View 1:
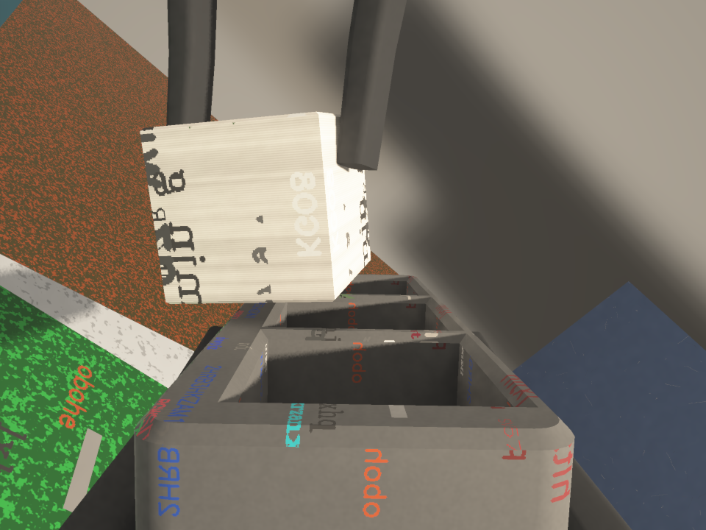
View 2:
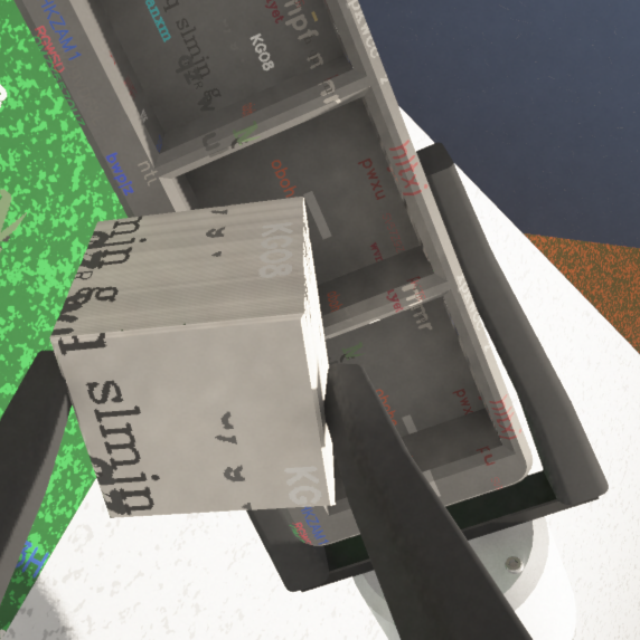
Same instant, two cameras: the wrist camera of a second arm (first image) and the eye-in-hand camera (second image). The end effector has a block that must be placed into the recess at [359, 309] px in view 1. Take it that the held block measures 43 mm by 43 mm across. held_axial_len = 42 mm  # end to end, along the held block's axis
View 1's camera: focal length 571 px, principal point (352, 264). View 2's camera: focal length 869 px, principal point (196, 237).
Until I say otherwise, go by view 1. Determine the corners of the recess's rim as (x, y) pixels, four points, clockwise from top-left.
(287, 294), (426, 297), (454, 329), (271, 325)

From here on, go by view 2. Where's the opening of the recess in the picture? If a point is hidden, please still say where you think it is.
(305, 230)

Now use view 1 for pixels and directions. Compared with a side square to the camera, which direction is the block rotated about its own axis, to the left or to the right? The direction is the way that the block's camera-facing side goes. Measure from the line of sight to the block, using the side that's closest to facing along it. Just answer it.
Left

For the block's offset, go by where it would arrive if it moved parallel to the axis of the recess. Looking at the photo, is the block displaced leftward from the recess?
Yes

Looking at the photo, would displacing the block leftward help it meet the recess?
No

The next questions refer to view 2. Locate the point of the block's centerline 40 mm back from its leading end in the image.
(199, 418)

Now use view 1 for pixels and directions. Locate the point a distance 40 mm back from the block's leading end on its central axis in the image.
(262, 130)

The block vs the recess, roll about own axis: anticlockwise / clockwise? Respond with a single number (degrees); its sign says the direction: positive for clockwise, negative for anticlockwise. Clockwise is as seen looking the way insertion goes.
15

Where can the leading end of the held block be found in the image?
(278, 281)

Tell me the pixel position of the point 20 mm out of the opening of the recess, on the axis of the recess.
(361, 238)

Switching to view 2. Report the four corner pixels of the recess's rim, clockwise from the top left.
(170, 181), (365, 98), (436, 277), (252, 346)

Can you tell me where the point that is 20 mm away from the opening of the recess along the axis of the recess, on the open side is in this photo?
(313, 268)

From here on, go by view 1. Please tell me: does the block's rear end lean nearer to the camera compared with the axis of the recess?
Yes

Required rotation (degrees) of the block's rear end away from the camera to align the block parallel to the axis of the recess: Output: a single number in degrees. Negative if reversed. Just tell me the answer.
5

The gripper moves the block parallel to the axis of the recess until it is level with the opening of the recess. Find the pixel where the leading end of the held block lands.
(278, 309)

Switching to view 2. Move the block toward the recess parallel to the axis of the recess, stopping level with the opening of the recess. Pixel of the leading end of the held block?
(217, 278)

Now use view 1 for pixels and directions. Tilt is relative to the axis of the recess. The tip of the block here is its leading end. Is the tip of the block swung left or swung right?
It's swung right.

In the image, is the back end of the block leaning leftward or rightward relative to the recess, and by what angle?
Leftward, 6°

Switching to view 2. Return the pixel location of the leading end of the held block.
(217, 294)

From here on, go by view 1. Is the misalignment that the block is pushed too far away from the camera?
No

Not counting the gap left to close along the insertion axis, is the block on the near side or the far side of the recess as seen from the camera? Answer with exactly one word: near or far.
near

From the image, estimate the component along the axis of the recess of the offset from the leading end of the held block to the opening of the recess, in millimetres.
8 mm

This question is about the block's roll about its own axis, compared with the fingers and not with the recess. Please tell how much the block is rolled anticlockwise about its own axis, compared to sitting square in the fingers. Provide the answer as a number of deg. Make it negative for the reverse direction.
14

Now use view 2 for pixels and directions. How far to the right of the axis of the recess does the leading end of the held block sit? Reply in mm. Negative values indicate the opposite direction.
-20
